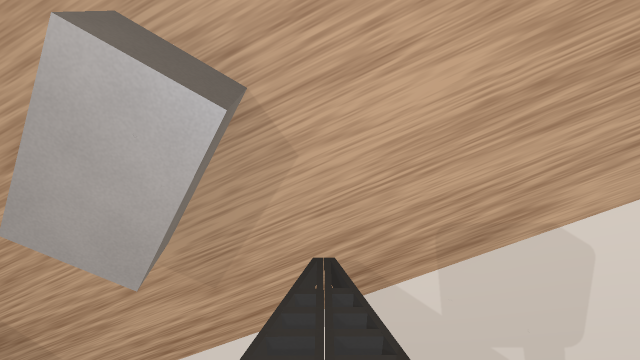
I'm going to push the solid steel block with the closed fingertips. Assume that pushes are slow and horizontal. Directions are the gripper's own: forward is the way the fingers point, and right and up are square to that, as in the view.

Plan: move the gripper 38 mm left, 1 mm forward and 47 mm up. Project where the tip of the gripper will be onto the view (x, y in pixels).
[167, 117]

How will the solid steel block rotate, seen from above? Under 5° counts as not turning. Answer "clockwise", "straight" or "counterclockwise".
counterclockwise
